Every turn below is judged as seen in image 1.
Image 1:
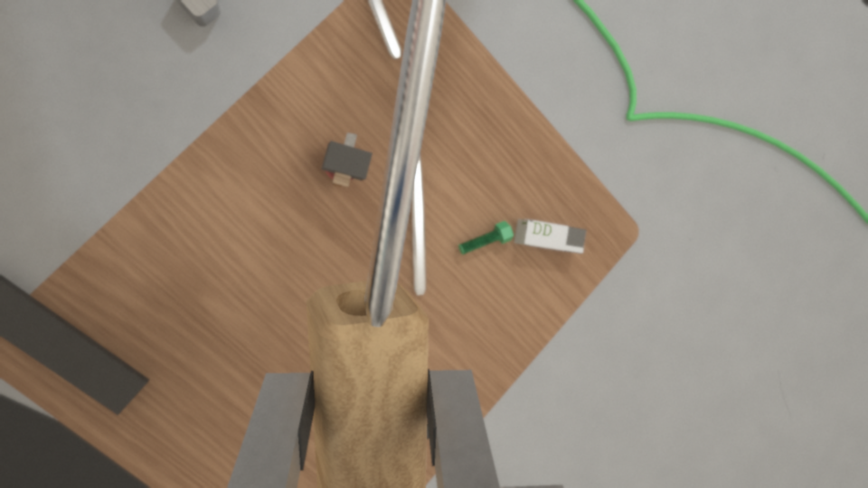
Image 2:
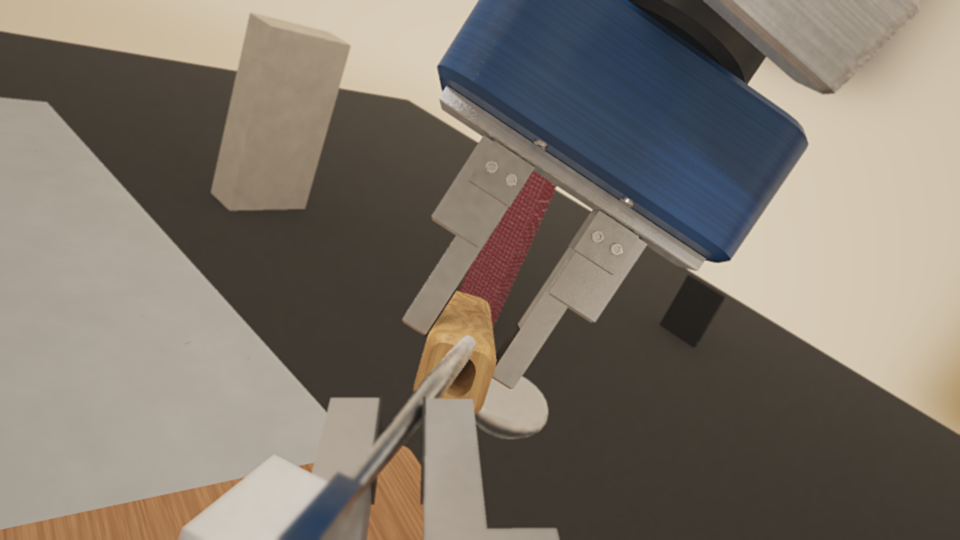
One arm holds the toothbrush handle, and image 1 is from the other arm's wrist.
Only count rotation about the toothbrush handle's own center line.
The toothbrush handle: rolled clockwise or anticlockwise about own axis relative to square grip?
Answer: clockwise
